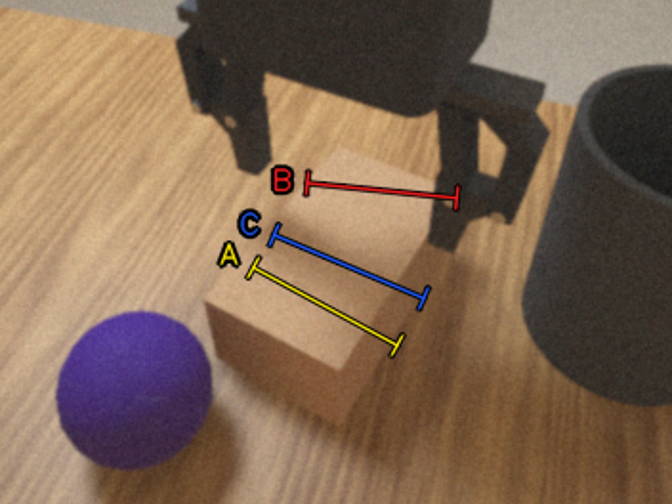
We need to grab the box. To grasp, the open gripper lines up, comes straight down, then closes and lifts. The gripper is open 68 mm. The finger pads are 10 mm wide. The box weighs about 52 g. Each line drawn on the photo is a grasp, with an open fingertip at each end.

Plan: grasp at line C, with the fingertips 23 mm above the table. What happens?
It's held firmly, and lifts cleanly.
